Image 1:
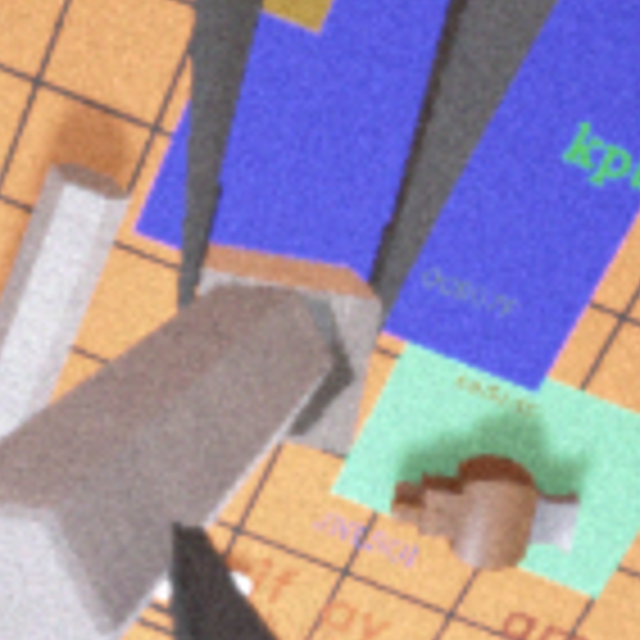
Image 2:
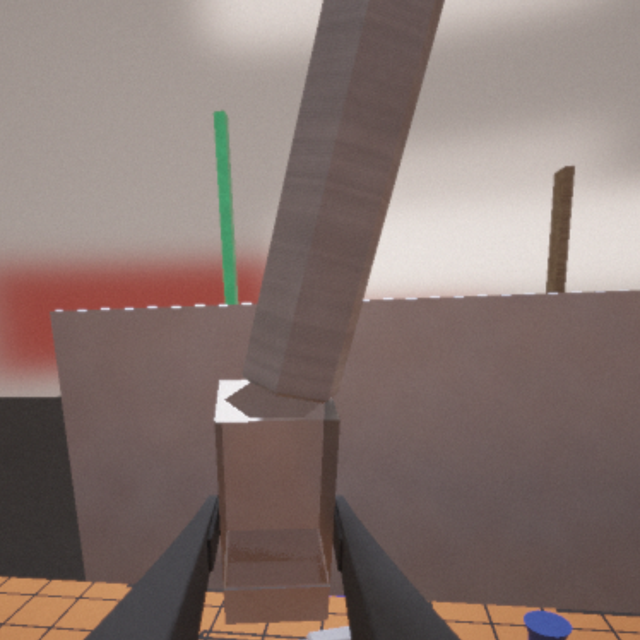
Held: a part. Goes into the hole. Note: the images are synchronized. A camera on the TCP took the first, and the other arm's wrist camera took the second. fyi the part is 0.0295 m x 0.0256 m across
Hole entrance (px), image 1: [276, 362]
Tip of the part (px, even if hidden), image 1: [256, 351]
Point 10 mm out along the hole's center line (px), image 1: [278, 370]
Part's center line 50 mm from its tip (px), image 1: [179, 425]
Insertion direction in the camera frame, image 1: [0.13, -0.14, 0.98]
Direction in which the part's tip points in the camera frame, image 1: [0.38, -0.22, 0.90]
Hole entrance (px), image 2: [275, 398]
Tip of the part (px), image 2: [290, 387]
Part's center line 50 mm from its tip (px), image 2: [334, 207]
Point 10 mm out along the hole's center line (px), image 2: [275, 366]
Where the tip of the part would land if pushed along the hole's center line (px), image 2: [290, 400]
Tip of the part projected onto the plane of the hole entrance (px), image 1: [256, 348]
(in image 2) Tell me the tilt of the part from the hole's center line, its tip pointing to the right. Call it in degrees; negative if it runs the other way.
-13
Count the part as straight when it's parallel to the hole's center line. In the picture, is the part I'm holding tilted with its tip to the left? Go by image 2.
Yes
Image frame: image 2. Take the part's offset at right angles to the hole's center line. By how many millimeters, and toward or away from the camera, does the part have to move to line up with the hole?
1.7 mm away from the camera.
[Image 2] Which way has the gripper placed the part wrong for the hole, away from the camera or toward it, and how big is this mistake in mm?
Toward the camera, 1.7 mm.
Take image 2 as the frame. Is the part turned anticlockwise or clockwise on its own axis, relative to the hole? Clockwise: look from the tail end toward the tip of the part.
Anticlockwise
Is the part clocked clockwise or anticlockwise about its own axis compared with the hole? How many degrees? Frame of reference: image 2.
Anticlockwise, 8 degrees
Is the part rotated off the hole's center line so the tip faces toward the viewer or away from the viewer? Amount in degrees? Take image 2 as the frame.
Toward, 9 degrees
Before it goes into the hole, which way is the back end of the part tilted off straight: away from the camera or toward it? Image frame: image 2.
The back end is tilted 9° away from the camera.
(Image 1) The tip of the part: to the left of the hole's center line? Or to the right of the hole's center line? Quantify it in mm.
Left, 3.9 mm
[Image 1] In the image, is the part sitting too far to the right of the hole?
No
